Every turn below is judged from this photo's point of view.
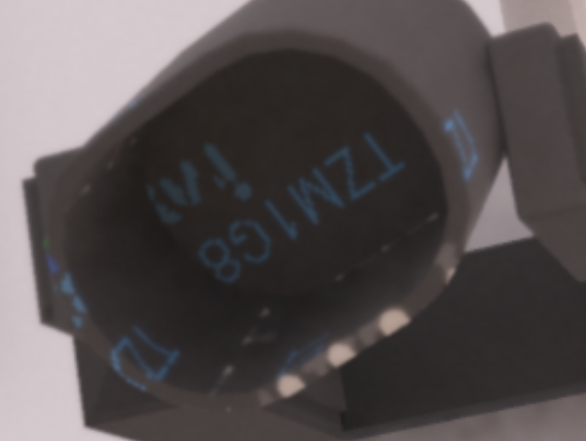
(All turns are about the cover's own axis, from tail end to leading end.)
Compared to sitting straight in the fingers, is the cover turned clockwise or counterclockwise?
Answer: Counterclockwise
